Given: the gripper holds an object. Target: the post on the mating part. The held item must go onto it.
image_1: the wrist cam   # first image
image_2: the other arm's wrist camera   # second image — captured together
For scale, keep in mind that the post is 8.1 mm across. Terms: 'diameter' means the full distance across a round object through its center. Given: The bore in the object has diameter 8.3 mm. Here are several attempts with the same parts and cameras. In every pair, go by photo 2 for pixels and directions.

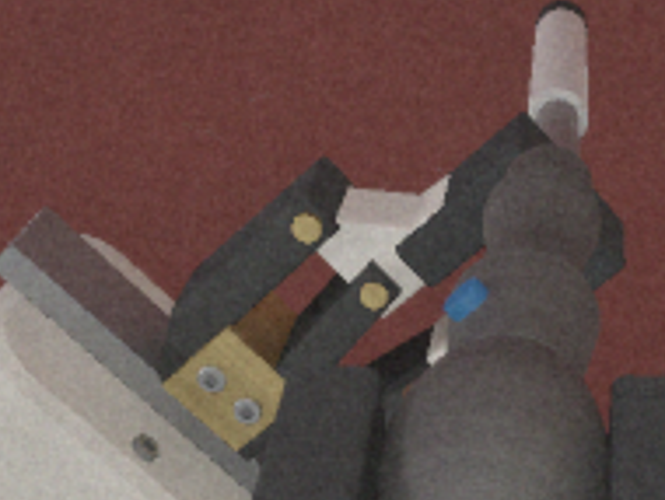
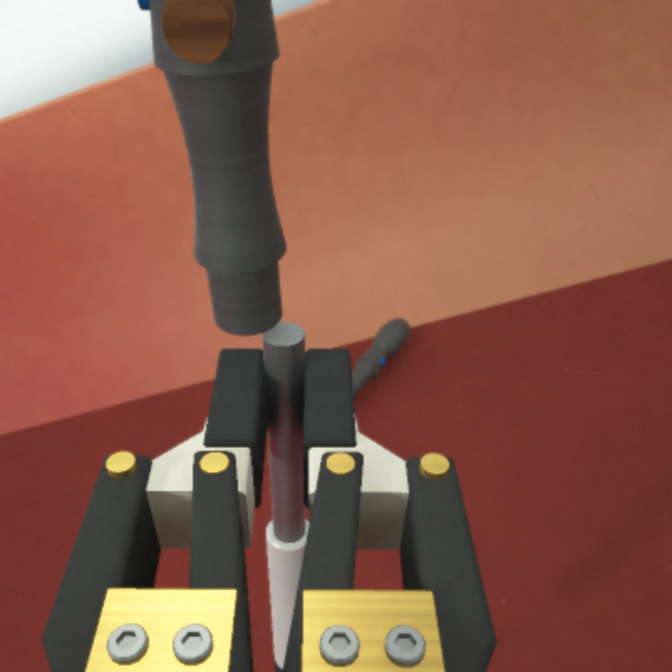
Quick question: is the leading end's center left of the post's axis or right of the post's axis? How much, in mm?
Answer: 6.5 mm left

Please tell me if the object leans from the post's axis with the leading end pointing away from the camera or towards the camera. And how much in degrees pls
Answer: 1° away

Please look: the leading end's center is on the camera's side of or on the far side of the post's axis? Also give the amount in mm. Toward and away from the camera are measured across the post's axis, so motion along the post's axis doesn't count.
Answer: 5.8 mm to the far side

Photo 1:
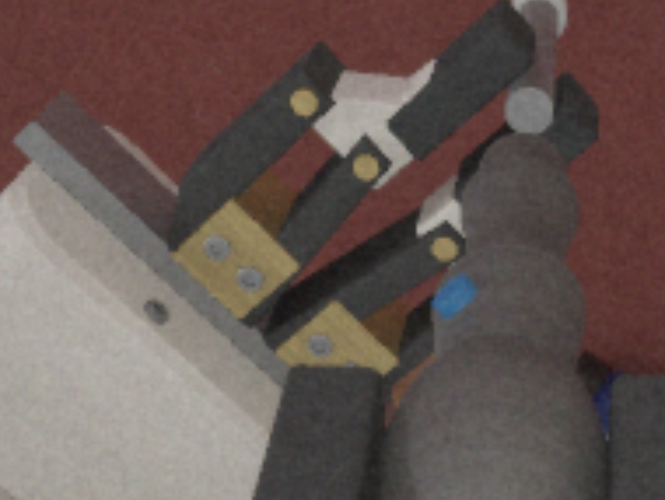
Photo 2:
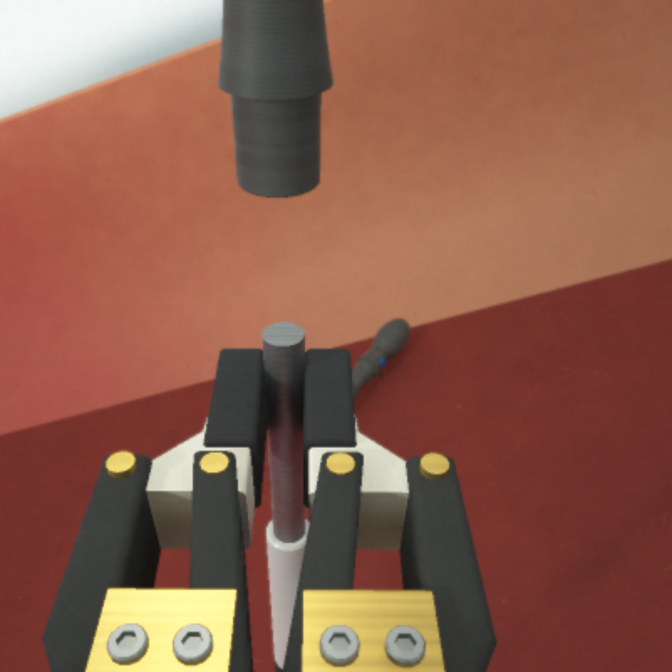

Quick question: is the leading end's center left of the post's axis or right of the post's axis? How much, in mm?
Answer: 0.0 mm

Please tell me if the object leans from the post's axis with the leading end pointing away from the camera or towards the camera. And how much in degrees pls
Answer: 0°

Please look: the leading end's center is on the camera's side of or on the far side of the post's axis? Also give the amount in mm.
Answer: 0.0 mm

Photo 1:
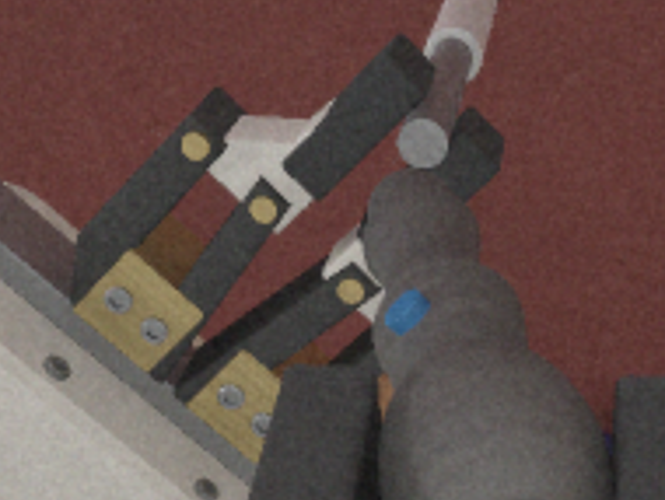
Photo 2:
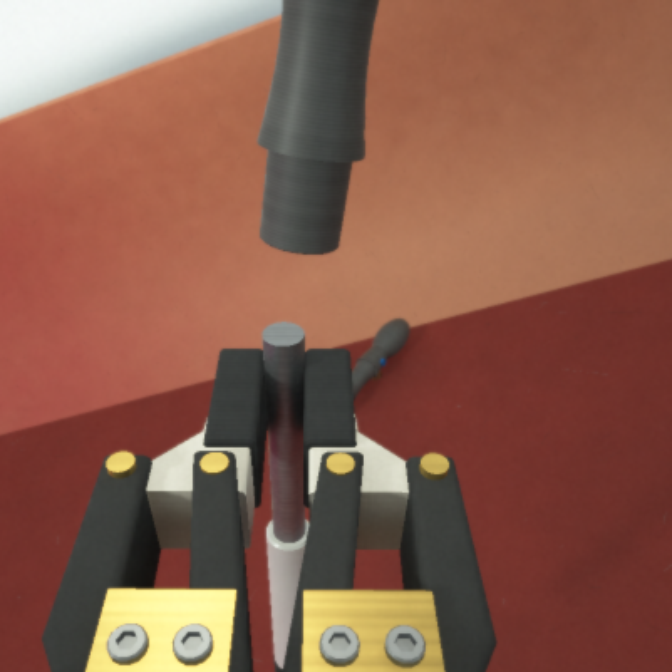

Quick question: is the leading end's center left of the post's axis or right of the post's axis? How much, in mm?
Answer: 3.1 mm right

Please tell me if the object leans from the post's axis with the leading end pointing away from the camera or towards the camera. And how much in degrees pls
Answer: 9° towards

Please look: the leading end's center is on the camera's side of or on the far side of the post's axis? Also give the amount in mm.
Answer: 2.8 mm to the camera's side

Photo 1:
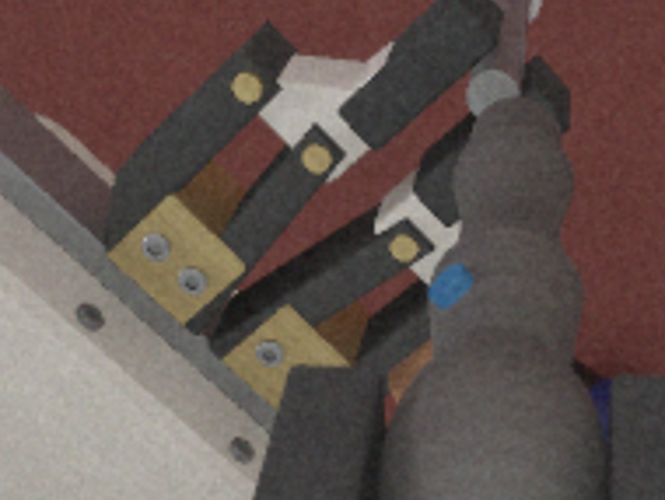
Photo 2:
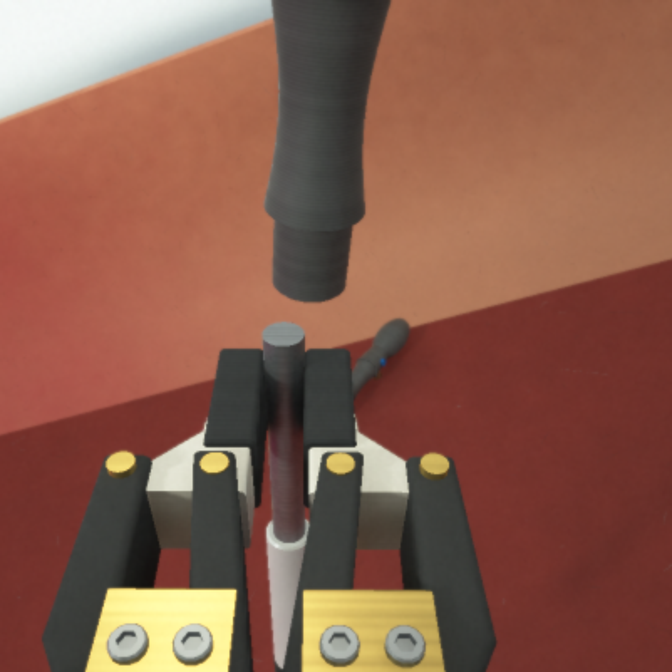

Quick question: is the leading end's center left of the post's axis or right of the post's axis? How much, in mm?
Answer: 4.9 mm right

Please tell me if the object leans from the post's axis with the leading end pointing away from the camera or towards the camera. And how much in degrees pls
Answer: 2° away

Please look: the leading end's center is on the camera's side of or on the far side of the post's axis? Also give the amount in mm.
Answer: 0.8 mm to the far side
